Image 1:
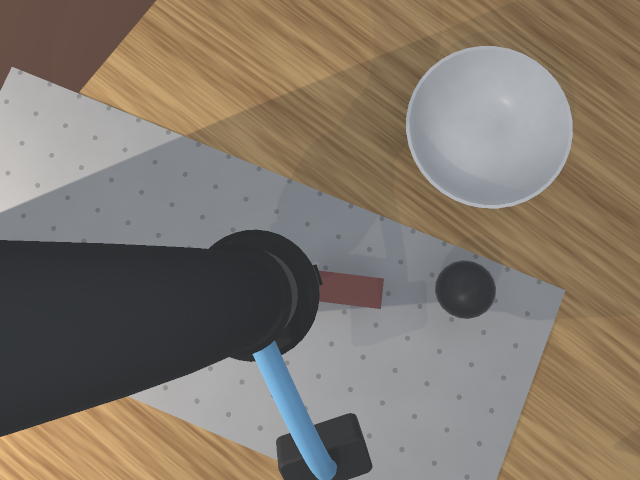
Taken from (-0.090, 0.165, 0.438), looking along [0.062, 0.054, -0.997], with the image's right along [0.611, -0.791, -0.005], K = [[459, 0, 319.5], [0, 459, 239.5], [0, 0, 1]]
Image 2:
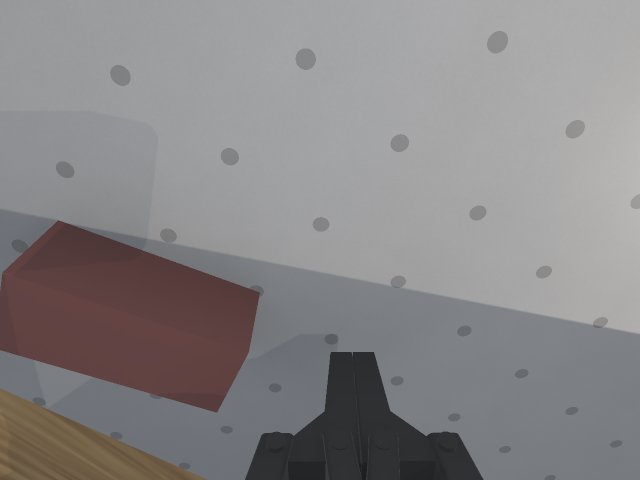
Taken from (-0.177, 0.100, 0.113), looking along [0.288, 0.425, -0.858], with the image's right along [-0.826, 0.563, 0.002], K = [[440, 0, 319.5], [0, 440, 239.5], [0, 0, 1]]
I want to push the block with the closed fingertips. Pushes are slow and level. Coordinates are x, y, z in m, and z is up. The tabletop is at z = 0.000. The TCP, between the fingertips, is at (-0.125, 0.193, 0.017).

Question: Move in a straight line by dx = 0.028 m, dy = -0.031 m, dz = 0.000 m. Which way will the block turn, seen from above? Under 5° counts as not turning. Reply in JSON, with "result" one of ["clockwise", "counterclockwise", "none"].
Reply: {"result": "none"}
